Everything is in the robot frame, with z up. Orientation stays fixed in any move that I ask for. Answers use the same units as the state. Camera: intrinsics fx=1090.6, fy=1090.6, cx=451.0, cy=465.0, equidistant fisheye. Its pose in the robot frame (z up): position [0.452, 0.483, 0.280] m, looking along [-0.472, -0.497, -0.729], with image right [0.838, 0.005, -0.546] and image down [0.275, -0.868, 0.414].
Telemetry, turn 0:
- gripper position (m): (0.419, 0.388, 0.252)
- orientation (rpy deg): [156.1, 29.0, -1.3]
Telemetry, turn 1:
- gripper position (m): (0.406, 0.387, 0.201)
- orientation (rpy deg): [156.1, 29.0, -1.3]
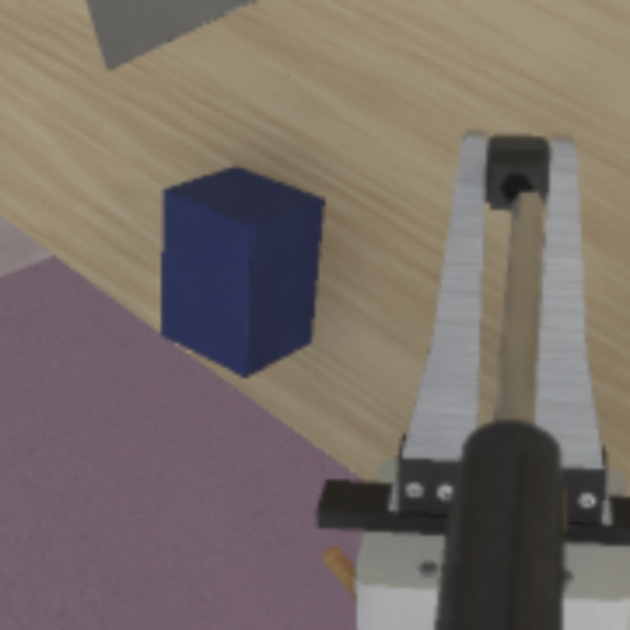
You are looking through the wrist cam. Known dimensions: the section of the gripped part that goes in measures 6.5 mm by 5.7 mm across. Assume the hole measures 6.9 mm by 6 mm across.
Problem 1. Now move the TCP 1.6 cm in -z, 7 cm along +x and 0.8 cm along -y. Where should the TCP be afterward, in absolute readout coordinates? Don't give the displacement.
(0.476, 0.379, 0.185)
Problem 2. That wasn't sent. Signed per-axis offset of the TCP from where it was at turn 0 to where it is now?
(-0.013, -0.001, -0.051)
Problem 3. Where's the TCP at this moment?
(0.406, 0.387, 0.201)
